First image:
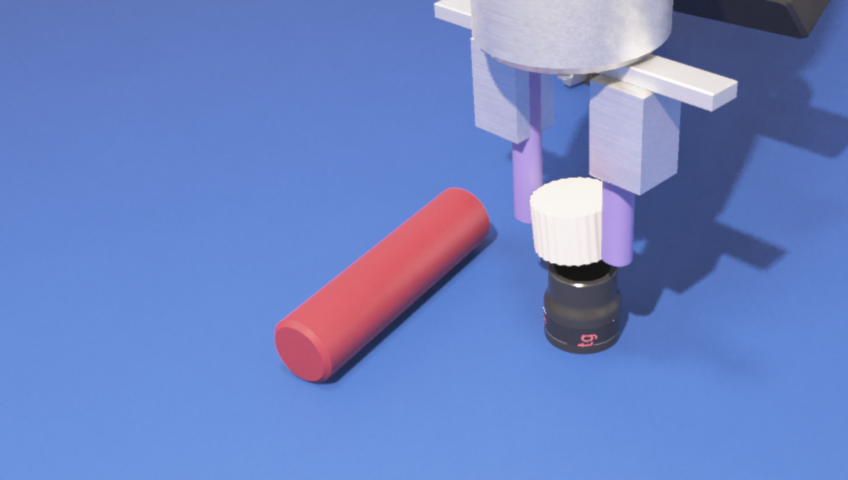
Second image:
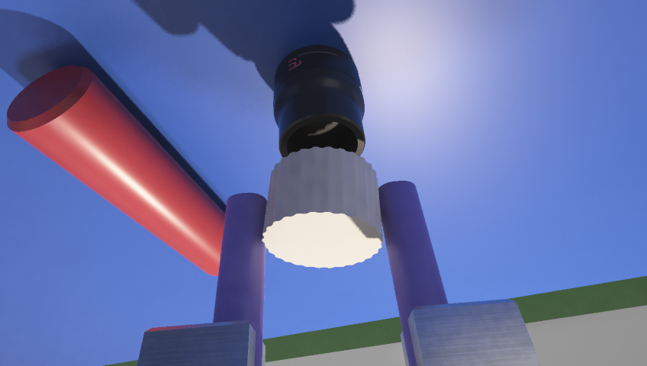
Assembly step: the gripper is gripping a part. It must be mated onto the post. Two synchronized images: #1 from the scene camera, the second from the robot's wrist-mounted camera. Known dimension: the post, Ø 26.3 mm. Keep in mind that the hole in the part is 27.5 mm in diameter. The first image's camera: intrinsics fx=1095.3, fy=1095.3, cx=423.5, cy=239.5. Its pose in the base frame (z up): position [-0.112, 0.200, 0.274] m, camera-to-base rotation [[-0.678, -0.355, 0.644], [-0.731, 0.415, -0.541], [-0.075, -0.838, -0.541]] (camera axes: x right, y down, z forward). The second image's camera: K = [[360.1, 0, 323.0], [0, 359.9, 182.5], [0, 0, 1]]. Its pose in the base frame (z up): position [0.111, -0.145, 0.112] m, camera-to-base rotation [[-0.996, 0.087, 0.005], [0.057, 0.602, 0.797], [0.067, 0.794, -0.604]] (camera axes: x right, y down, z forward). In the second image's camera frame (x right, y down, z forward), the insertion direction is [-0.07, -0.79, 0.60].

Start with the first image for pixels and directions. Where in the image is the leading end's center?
(576, 243)

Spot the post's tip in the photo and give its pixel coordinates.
(582, 265)

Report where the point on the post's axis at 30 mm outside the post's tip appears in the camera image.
(582, 197)

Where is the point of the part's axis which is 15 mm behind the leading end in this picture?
(573, 208)

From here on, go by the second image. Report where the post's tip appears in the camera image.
(322, 147)

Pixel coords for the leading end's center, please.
(323, 182)

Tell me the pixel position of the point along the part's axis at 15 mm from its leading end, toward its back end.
(322, 227)

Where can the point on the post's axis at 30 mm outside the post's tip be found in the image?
(330, 234)

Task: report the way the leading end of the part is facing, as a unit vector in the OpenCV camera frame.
[0.02, -0.80, 0.60]

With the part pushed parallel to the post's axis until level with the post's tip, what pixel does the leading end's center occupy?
(321, 154)

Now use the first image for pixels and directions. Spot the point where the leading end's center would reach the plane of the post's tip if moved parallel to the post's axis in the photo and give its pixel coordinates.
(576, 268)

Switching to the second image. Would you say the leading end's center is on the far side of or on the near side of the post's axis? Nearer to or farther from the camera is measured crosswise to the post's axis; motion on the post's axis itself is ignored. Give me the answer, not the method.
far side

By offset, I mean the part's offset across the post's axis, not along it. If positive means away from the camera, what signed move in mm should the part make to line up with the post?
-3 mm

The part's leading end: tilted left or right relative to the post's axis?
right

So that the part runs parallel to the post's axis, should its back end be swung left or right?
right

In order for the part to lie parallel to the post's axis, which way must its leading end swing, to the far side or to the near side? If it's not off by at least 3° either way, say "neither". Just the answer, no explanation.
neither

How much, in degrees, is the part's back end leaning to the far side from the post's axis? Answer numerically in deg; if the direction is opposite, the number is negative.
0.4
